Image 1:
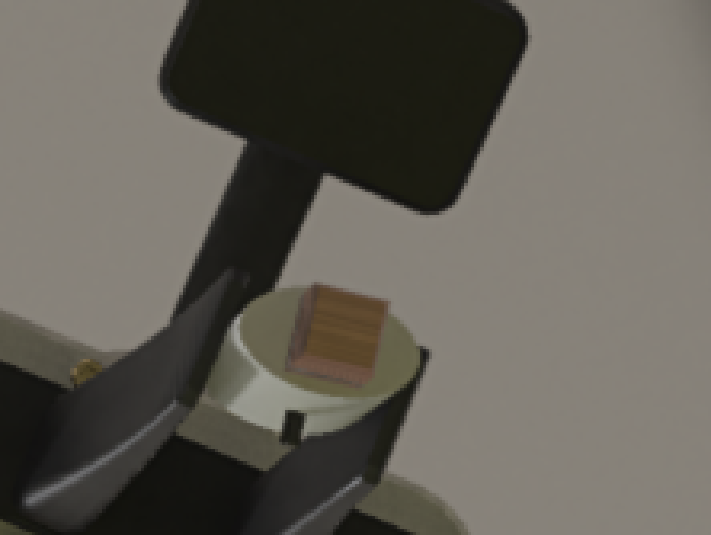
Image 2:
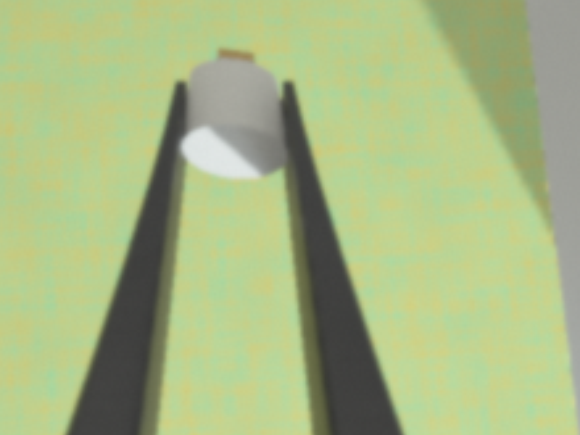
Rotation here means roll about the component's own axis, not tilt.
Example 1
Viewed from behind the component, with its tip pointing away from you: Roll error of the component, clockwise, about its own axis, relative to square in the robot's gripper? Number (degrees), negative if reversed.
9
